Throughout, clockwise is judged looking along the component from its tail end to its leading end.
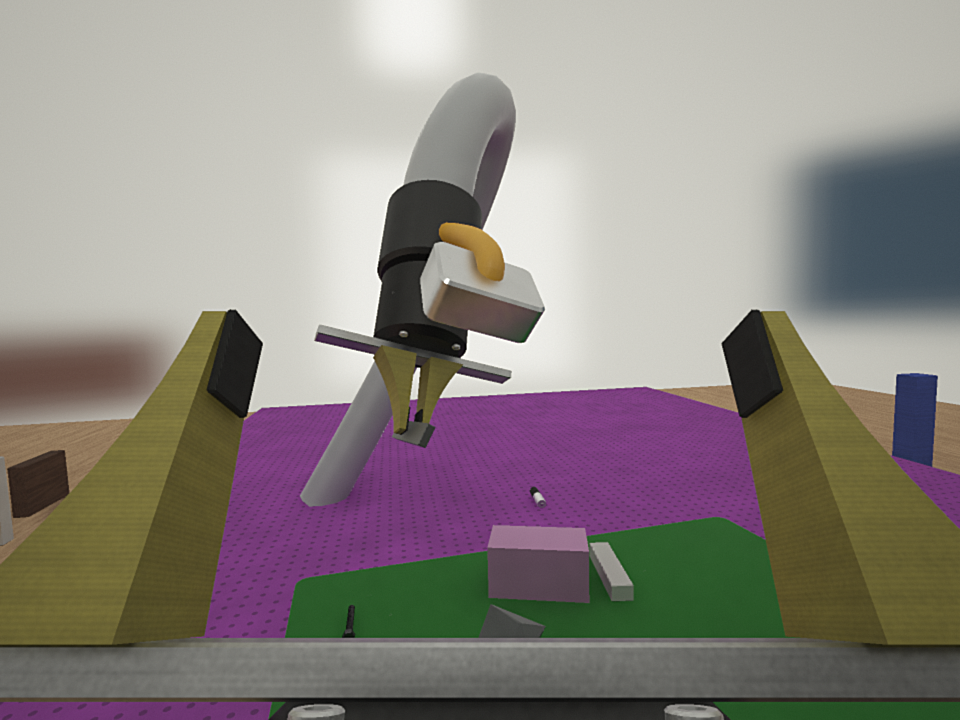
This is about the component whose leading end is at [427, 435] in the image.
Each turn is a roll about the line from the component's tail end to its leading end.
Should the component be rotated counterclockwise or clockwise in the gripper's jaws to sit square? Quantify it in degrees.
15.7° clockwise
